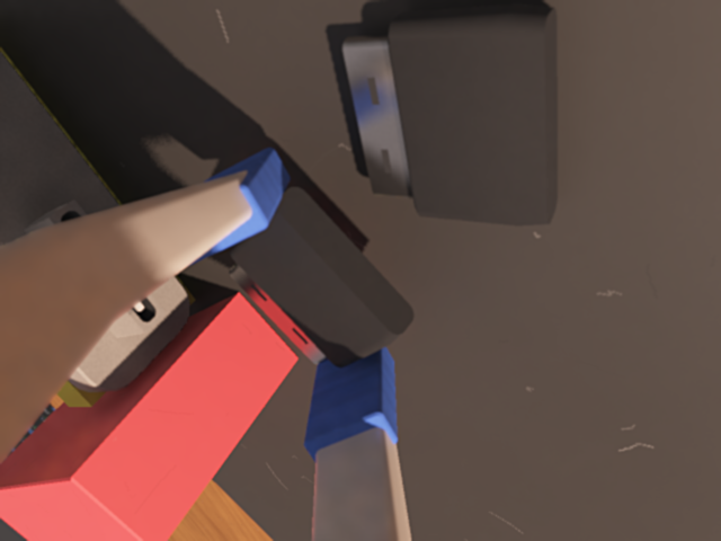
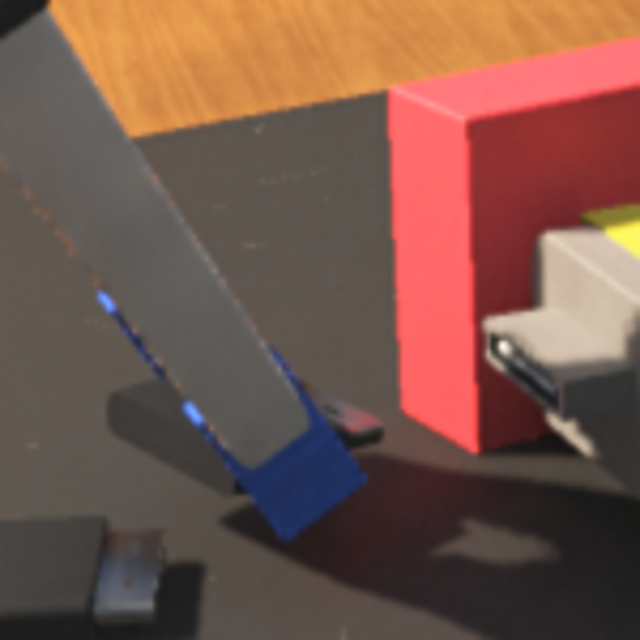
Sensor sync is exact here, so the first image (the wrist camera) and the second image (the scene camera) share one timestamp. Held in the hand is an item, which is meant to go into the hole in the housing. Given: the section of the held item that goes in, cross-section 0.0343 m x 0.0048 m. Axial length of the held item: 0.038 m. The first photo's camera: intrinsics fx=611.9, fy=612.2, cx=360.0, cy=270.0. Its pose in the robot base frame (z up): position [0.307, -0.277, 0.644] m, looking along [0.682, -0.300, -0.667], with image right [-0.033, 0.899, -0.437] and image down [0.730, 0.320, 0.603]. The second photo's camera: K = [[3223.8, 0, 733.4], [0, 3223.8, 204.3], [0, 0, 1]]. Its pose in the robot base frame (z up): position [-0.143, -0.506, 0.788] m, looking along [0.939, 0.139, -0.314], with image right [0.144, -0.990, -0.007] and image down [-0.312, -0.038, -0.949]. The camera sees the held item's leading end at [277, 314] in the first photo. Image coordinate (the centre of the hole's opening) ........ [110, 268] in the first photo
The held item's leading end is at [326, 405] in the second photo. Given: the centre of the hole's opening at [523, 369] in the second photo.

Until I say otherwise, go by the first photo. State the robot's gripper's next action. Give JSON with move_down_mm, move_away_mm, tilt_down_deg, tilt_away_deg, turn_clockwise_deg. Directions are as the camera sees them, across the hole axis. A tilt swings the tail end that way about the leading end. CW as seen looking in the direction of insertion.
{"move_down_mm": -21.1, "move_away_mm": -26.3, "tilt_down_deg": 15, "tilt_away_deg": 15, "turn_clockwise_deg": -4}
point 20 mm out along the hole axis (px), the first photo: [153, 255]
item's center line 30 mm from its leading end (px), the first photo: [329, 274]
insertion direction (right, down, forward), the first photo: [-0.76, 0.15, 0.63]
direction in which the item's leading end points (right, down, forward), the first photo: [-0.49, 0.36, 0.79]
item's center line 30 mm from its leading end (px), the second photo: [204, 434]
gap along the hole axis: 29.0 mm
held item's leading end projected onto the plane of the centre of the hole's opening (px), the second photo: [464, 380]
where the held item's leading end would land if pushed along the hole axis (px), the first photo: [211, 325]
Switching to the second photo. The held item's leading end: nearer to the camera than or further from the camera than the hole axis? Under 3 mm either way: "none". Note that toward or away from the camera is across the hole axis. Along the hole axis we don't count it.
further
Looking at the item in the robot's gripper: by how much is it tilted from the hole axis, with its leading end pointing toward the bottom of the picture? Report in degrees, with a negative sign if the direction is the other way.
-3
